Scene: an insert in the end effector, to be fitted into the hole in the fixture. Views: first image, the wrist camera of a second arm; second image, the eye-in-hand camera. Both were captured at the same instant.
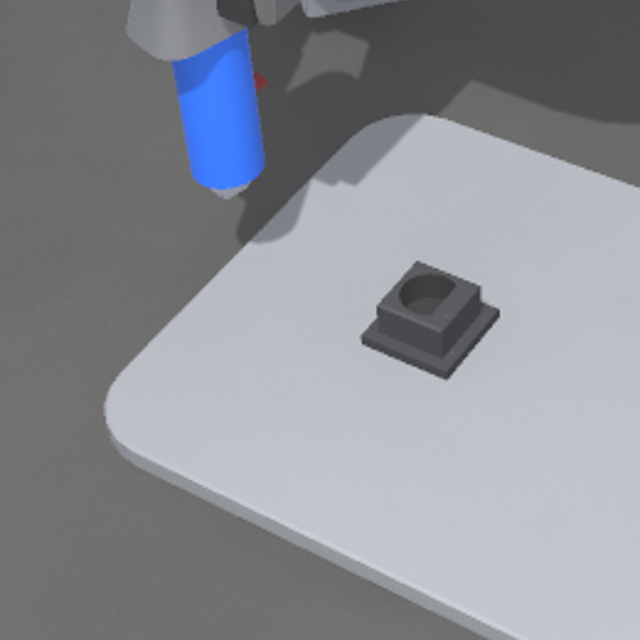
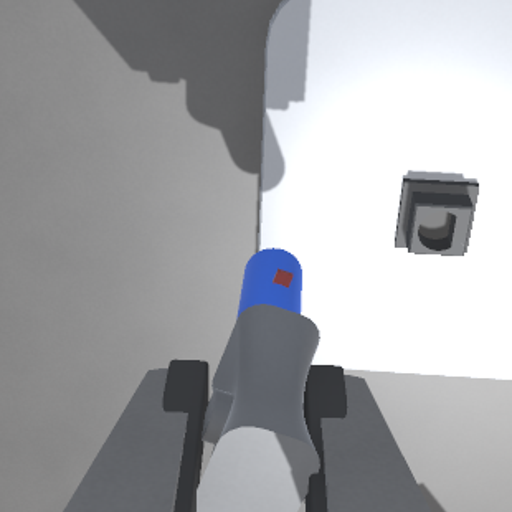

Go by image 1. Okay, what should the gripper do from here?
Turn the insert 17° anticlockwise, as seen from its tail end. Shift the insert 28.7 mm to the right and 17.7 mm nearer to the camera. Then push it straight in.
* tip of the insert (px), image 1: (232, 189)
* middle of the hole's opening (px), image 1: (428, 294)
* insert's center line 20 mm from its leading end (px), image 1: (215, 86)
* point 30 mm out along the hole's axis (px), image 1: (421, 140)
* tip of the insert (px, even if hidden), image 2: (274, 261)
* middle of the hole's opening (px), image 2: (440, 231)
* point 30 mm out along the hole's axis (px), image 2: (463, 312)
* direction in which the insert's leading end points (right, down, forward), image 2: [0.06, -0.51, 0.86]
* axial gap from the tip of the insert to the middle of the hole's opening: 9.8 mm
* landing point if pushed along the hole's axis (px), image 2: (276, 237)
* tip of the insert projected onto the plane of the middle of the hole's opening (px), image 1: (239, 236)

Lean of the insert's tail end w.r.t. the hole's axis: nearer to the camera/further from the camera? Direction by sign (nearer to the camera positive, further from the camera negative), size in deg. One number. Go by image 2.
0
